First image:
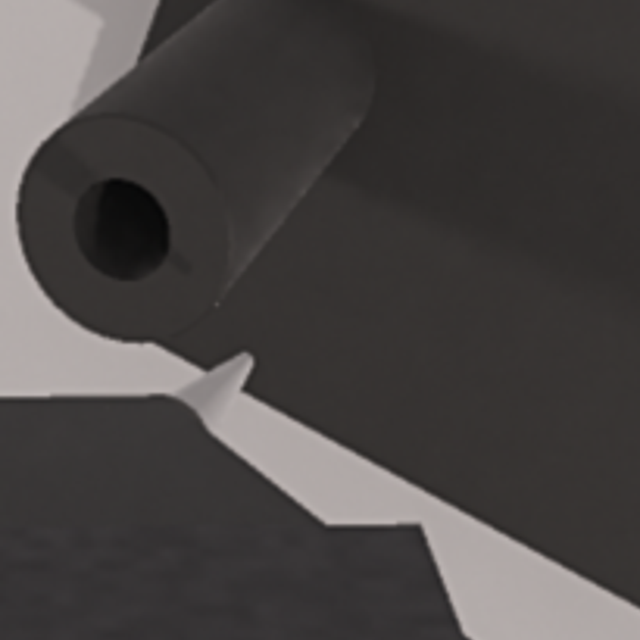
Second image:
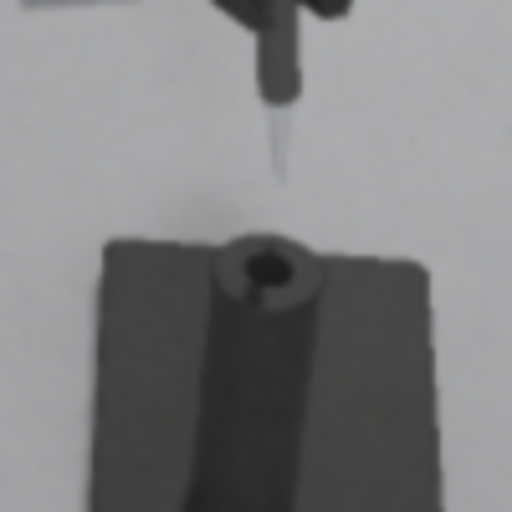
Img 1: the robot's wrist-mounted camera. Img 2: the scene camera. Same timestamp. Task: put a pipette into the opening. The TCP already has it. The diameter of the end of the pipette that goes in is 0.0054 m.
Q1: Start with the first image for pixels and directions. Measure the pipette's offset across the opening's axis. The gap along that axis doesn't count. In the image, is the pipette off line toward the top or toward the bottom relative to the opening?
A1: Toward the bottom
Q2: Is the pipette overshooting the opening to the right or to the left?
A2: right
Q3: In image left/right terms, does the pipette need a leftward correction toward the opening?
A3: Yes
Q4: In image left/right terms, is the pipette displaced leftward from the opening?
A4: No
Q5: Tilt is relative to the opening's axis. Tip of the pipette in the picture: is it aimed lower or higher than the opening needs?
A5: lower
